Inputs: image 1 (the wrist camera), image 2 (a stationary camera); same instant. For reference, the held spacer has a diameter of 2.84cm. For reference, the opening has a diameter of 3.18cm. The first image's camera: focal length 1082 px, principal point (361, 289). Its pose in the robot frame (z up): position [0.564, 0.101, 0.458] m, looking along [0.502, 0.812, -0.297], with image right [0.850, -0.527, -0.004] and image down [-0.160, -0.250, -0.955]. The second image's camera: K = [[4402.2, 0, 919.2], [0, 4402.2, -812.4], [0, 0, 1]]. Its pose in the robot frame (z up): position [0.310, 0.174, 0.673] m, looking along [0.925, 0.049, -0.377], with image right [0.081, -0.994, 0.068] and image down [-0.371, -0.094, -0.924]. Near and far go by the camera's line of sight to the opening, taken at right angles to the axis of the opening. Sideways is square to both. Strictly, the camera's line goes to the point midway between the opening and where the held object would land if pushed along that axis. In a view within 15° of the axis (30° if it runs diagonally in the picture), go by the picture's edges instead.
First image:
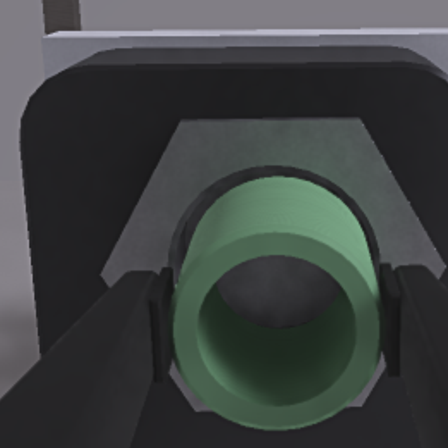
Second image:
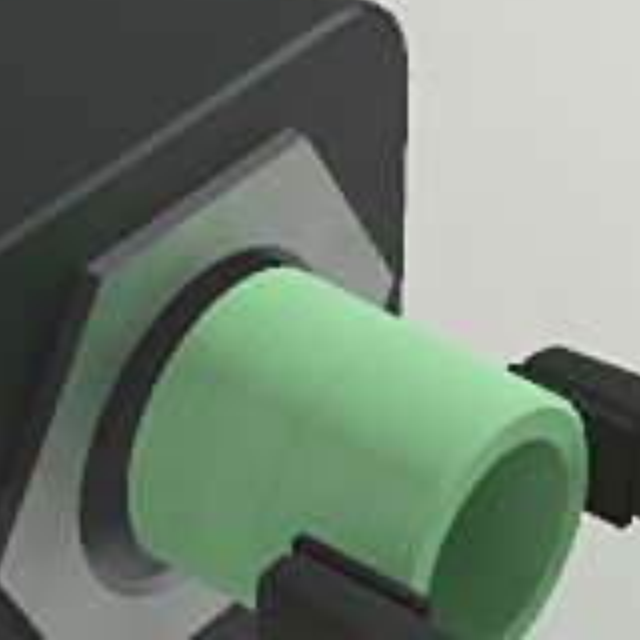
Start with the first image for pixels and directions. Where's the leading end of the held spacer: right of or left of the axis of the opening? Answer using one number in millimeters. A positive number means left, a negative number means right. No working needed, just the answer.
-0.7
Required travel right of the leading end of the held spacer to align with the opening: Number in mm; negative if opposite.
-0.7
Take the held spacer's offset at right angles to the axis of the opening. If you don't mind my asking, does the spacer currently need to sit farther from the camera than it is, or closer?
farther
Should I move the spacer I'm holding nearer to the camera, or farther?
I should move it farther.
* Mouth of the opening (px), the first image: (274, 270)
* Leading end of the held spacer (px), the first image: (279, 266)
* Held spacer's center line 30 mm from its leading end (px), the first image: (277, 329)
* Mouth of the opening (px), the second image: (205, 420)
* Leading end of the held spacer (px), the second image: (232, 413)
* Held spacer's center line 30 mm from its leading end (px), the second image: (489, 546)
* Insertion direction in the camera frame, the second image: [-0.84, -0.26, 0.48]
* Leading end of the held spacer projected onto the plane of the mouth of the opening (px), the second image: (211, 402)
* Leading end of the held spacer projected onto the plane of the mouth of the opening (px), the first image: (279, 261)
